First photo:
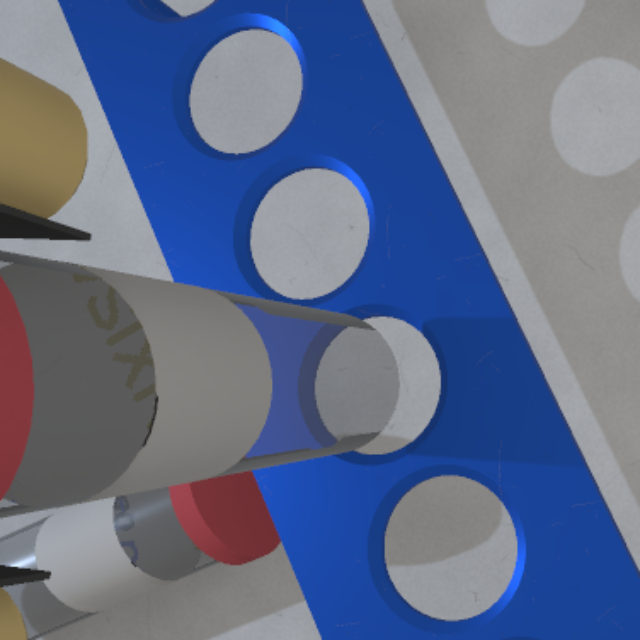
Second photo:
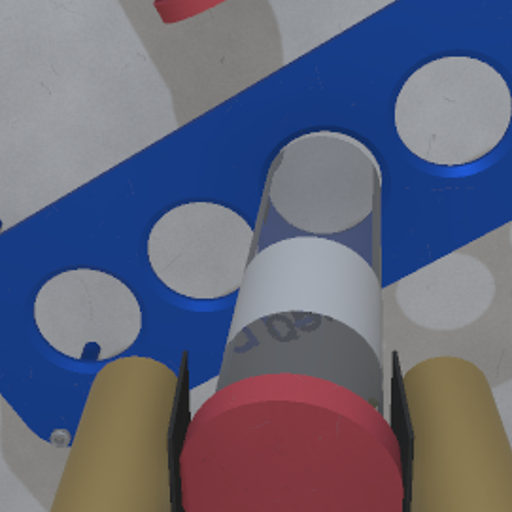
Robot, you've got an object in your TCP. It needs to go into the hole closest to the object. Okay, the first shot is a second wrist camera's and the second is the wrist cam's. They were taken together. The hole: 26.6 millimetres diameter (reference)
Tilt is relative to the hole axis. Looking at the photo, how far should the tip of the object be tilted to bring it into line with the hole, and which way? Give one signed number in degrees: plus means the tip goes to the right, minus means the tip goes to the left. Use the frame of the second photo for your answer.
-6°
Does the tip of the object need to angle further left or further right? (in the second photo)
Further left
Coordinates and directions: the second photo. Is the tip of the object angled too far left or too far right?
Too far right
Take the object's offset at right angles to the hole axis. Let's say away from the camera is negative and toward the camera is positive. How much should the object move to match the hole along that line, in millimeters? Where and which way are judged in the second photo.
-3.6 mm
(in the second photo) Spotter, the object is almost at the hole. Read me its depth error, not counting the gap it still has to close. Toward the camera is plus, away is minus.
+3.6 mm
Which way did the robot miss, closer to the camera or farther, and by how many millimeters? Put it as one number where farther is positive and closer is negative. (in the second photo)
-3.6 mm
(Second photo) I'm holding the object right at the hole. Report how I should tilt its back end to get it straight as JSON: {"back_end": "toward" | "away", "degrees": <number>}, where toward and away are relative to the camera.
{"back_end": "toward", "degrees": 4}
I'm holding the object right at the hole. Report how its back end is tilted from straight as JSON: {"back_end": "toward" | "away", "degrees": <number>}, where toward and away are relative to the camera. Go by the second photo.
{"back_end": "away", "degrees": 4}
